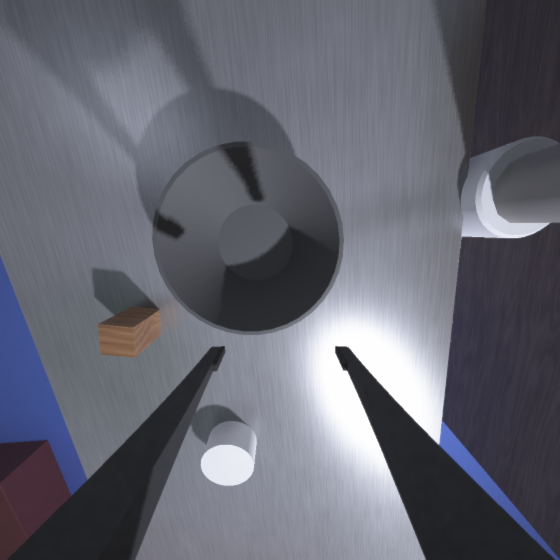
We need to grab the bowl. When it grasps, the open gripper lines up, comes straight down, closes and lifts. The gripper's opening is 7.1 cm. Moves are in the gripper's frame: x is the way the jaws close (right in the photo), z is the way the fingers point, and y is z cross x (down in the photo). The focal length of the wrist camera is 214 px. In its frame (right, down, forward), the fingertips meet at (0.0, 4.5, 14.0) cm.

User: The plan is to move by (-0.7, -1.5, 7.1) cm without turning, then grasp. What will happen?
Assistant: A finger hits the bowl on the way in.
